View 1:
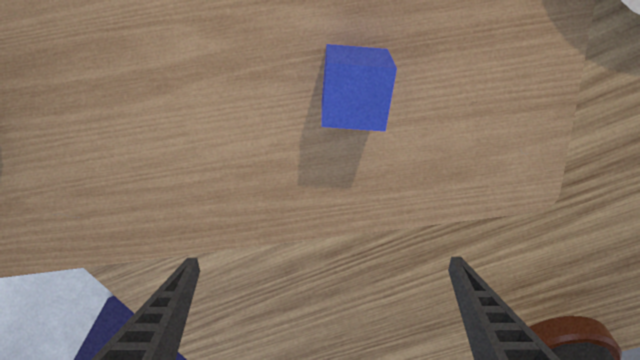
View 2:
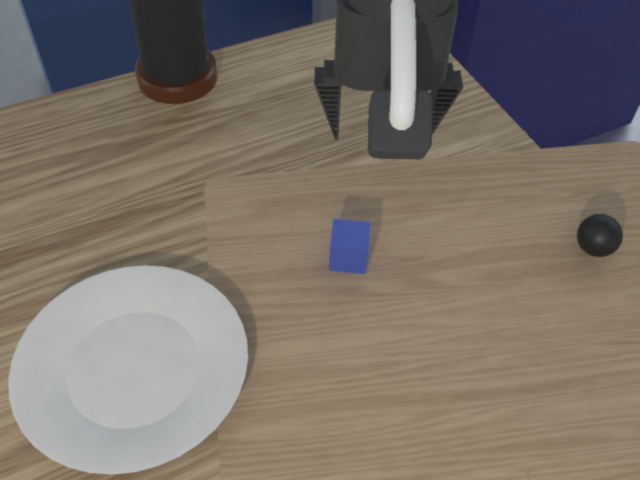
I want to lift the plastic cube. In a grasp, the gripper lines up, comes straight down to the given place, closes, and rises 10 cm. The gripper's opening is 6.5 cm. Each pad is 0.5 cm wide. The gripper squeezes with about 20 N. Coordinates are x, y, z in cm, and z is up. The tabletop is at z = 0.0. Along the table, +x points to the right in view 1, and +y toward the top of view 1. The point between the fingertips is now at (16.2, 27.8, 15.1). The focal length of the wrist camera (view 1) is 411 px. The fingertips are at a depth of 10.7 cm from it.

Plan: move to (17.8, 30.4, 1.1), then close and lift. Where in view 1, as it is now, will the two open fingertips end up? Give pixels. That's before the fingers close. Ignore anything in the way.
(289, 30) and (417, 29)

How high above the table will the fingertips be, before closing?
1.1 cm

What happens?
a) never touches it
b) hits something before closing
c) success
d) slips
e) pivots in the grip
a

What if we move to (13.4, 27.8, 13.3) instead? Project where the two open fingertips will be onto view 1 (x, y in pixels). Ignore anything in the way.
(120, 218) and (339, 217)

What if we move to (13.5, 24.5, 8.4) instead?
(187, 209) and (334, 208)
